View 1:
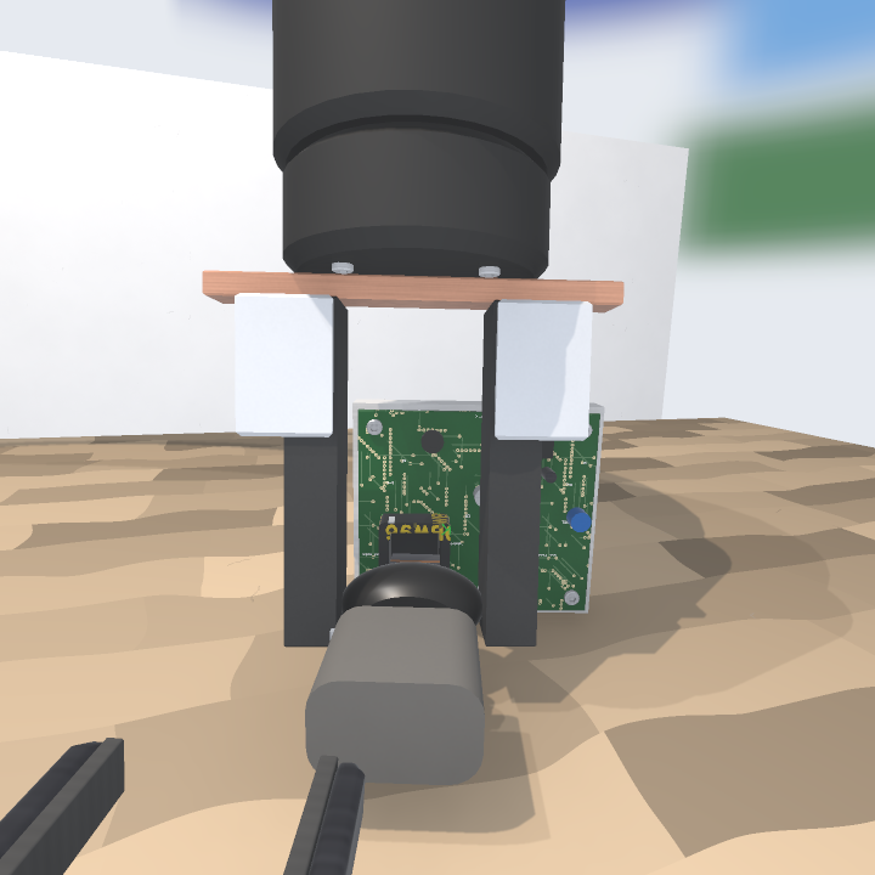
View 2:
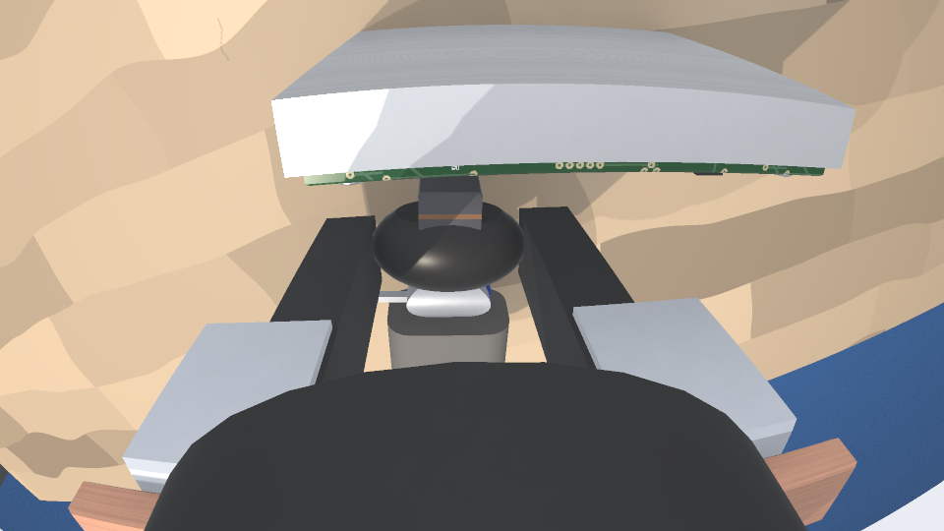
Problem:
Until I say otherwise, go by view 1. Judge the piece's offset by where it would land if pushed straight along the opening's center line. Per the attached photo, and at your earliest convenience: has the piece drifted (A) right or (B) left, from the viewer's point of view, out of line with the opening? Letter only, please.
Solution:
A
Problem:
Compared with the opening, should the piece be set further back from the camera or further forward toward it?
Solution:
Further forward
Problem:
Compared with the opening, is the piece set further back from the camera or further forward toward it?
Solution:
Further back
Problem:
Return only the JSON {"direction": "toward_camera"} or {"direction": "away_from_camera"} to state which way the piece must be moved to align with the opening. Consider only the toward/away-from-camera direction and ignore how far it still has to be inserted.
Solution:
{"direction": "toward_camera"}
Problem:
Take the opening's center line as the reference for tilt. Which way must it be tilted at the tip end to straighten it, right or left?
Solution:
left
